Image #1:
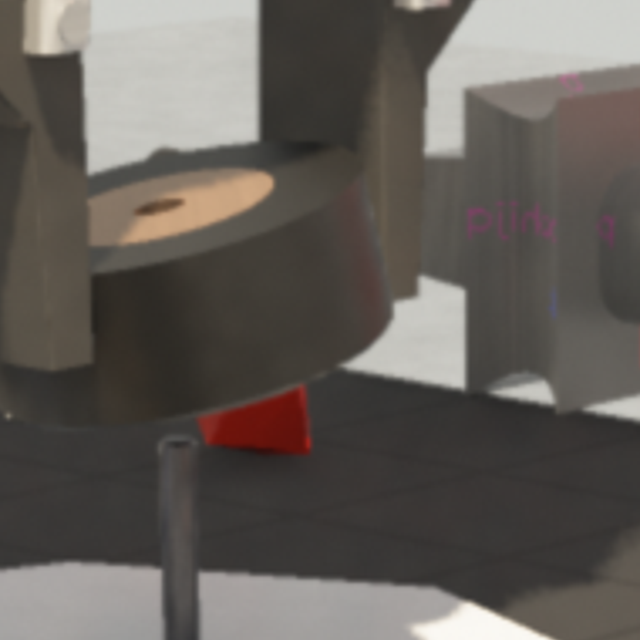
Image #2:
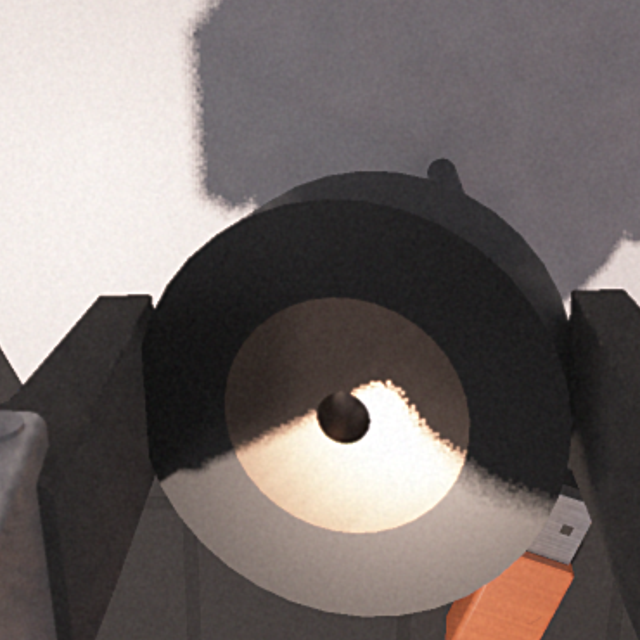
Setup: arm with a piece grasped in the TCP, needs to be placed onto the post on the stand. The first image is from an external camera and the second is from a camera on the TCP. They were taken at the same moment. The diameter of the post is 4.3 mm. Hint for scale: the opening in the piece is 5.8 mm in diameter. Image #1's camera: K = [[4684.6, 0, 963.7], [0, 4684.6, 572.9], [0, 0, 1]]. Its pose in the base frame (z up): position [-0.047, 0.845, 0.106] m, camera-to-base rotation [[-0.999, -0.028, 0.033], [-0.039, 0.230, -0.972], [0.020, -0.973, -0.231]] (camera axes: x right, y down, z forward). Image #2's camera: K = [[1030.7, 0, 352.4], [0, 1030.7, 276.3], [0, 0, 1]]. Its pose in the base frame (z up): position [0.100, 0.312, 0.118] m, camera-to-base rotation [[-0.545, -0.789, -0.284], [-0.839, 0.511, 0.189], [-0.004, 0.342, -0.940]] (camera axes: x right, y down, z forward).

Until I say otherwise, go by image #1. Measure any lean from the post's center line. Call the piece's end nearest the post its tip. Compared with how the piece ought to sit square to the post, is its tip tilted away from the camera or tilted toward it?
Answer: Away from the camera
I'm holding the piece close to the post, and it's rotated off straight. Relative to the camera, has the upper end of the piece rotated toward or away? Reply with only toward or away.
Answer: toward
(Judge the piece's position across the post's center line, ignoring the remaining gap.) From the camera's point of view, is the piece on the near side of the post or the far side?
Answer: The near side.
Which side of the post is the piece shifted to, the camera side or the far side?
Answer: The camera side, 16.2 mm.
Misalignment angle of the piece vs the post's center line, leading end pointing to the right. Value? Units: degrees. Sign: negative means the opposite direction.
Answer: +12
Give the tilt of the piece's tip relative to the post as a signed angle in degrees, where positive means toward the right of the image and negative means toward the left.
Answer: +12°
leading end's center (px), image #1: (197, 358)
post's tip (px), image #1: (177, 438)
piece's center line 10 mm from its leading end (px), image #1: (175, 273)
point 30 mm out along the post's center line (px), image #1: (172, 179)
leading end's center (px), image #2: (379, 360)
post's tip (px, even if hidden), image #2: (457, 223)
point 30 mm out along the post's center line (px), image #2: (486, 313)
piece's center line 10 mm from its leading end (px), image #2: (360, 391)
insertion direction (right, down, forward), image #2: [0.00, -0.34, 0.94]
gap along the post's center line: 12.4 mm
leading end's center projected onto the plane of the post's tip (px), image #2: (377, 320)
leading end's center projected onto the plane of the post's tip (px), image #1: (199, 467)
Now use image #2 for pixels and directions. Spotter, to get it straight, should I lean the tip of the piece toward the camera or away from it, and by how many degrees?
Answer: Toward the camera, 7°
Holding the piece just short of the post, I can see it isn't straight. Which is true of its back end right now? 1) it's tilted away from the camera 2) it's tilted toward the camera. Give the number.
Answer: 2
